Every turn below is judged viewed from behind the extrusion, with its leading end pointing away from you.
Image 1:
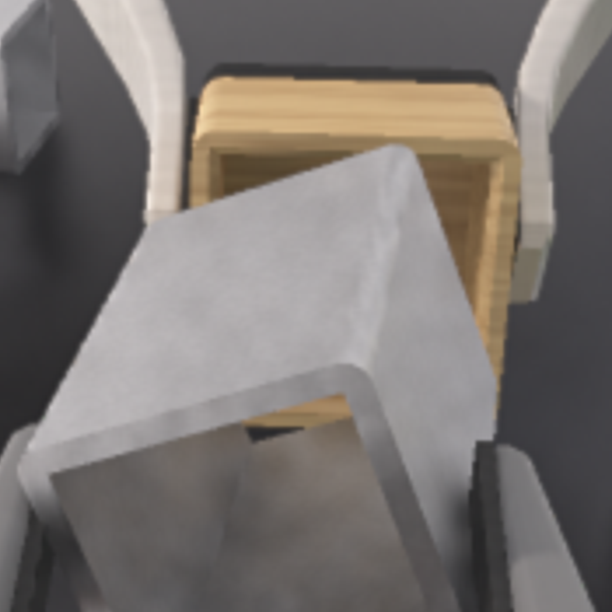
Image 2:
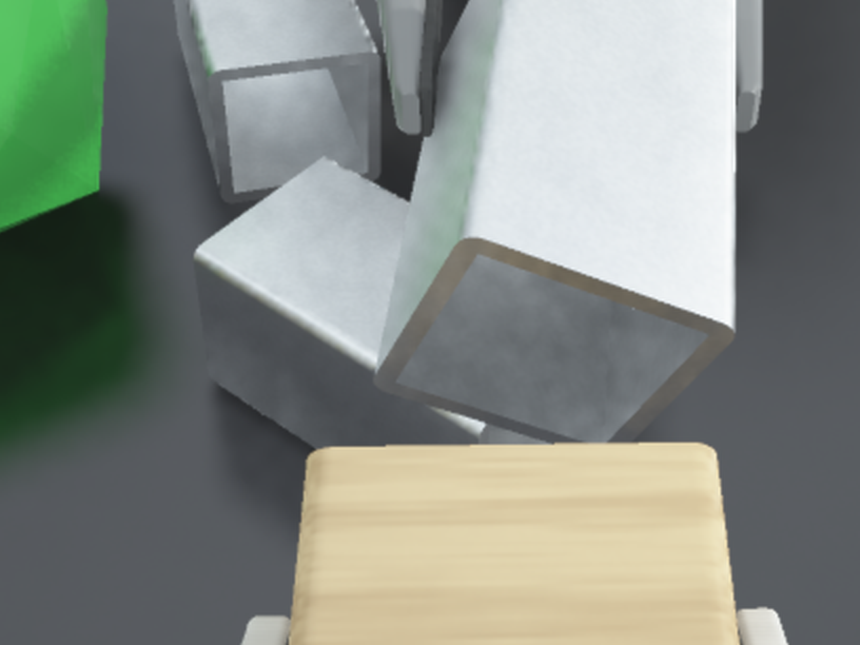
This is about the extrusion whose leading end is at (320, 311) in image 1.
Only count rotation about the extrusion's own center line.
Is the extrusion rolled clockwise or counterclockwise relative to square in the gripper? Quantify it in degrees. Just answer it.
23° counterclockwise
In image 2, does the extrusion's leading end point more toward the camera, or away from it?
Toward
